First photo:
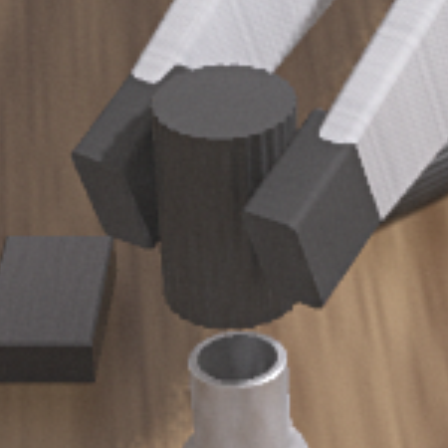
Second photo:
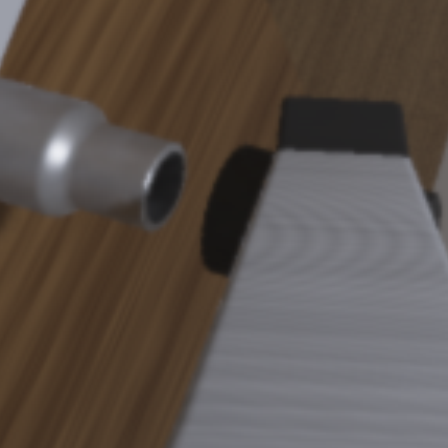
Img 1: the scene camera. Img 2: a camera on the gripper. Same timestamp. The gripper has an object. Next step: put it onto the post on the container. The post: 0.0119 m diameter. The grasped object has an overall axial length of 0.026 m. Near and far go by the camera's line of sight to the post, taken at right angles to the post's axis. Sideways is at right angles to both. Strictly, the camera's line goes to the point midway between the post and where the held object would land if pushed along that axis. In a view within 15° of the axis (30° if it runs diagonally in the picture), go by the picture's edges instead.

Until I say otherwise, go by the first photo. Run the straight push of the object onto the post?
Yes. It's lined up and straight, so push it straight on.
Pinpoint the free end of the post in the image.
(237, 357)
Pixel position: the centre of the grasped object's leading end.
(233, 289)
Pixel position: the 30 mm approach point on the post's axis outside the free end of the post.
(223, 146)
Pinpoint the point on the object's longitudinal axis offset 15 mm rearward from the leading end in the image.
(228, 183)
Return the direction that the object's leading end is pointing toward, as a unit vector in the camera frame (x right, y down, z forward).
[0.00, 0.83, 0.56]
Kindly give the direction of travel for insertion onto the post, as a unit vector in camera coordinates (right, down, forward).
[0.01, 0.83, 0.55]
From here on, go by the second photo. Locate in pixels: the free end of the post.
(166, 187)
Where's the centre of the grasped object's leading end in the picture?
(230, 207)
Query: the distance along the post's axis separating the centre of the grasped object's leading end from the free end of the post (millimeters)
9.8
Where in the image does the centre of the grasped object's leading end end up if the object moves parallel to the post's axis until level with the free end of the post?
(165, 187)
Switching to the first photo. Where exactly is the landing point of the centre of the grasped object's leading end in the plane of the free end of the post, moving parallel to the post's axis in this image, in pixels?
(237, 357)
